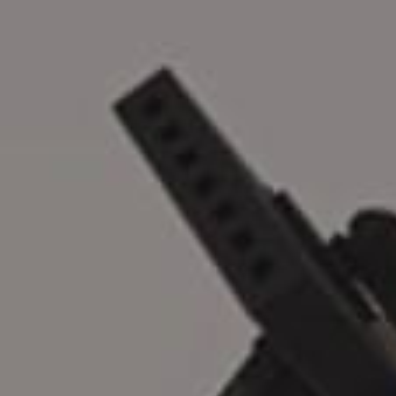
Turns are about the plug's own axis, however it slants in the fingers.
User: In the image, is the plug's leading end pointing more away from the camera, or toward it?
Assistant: toward

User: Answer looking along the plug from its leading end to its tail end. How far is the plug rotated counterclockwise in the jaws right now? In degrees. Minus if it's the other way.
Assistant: -21

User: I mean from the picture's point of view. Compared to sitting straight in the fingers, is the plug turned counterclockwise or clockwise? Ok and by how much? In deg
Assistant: clockwise, 21 degrees

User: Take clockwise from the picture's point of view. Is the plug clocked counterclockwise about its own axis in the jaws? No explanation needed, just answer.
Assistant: no
